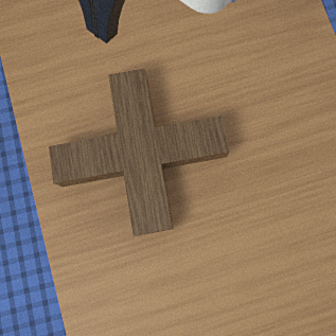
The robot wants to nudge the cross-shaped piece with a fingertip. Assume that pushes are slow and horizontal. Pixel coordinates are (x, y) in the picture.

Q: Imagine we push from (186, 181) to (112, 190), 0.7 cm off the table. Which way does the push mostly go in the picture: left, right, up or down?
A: left

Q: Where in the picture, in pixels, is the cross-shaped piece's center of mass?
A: (141, 151)

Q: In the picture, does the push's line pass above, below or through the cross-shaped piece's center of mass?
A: Below it

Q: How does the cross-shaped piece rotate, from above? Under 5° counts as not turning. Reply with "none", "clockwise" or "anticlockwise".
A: clockwise
